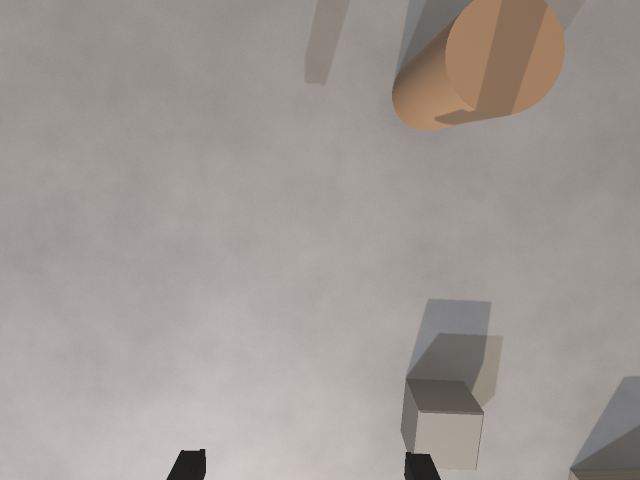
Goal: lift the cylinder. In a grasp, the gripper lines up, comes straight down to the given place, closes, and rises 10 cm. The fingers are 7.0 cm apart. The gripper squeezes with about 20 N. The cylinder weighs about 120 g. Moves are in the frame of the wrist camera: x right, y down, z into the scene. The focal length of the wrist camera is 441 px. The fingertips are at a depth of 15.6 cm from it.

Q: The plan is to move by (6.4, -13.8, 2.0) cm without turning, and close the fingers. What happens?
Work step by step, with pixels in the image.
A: Open fingertips: (379, 88) and (553, 93)
Their height above the table: 7.6 cm
Way in: clear.
The fingers overlap it by 2.6 cm from their tips.
Width at the pads: 3.9 cm
Once gripped, the pads press on it about 15° from head-on.
Weight: about 120 g
Center of mass: (456, 79), 0.9 cm horizontally from the middle of where it's gripped
The pads can hold that.
Answer: It's held firmly, and lifts cleanly.

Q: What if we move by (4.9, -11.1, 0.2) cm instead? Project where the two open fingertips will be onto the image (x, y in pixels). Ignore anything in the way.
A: (345, 145) and (540, 151)

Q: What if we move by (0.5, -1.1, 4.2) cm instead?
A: (242, 387) and (398, 390)

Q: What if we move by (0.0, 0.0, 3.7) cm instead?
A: (228, 417) and (388, 420)

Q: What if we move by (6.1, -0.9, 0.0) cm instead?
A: (380, 434) and (577, 437)

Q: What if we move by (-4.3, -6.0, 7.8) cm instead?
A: (163, 272) and (296, 275)
